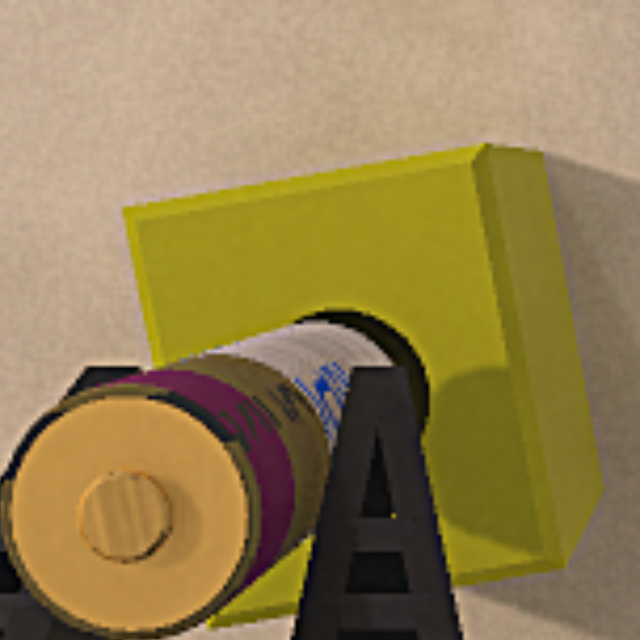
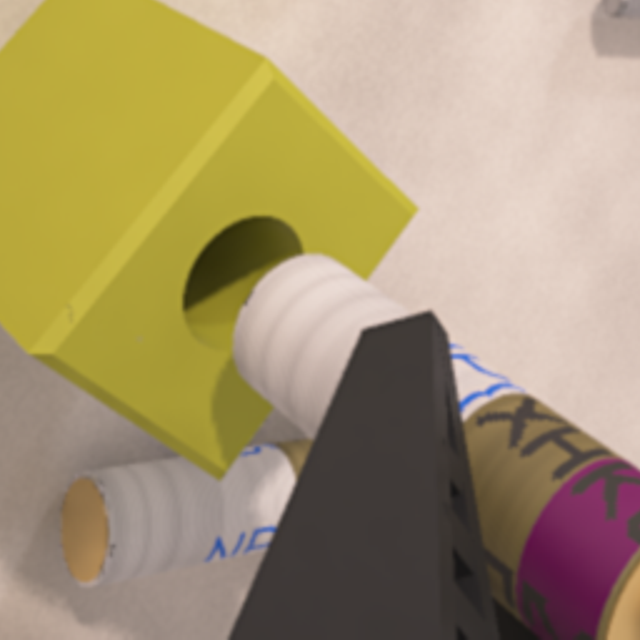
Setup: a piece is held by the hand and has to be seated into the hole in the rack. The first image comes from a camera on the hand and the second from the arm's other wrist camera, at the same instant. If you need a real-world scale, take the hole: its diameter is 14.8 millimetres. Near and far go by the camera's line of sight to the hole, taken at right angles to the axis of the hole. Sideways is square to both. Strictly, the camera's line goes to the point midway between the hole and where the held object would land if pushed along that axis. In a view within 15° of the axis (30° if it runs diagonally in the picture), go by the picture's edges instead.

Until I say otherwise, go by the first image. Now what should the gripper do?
It's lined up and straight, so slide it straight in.
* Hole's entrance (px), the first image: (341, 398)
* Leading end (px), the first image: (317, 412)
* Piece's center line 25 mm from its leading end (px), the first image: (240, 454)
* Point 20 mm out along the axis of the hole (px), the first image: (286, 426)
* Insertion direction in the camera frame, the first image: [0.01, -0.09, 1.00]
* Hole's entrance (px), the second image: (245, 283)
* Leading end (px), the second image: (293, 321)
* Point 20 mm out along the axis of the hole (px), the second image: (355, 367)
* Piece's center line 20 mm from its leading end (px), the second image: (415, 416)
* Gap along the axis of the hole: 9.4 mm
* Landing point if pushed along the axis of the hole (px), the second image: (244, 284)
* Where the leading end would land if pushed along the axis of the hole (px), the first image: (341, 400)
